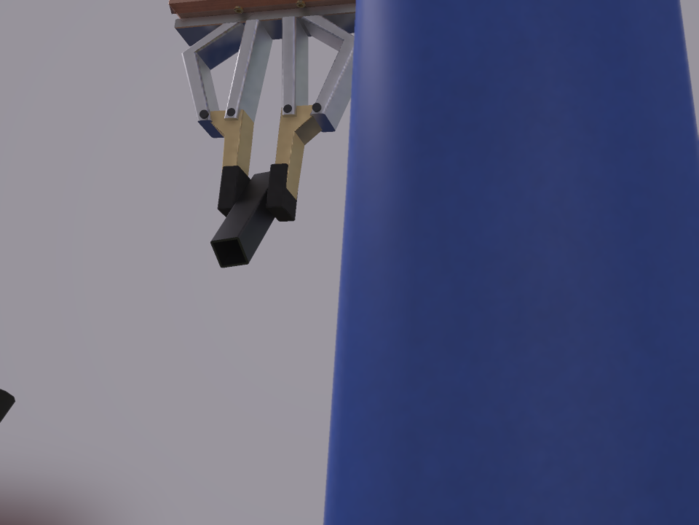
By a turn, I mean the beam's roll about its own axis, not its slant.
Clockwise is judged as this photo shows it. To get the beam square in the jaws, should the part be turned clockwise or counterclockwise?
clockwise

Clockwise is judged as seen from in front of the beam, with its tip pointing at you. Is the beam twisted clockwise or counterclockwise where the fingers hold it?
counterclockwise

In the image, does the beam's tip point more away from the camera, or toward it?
toward
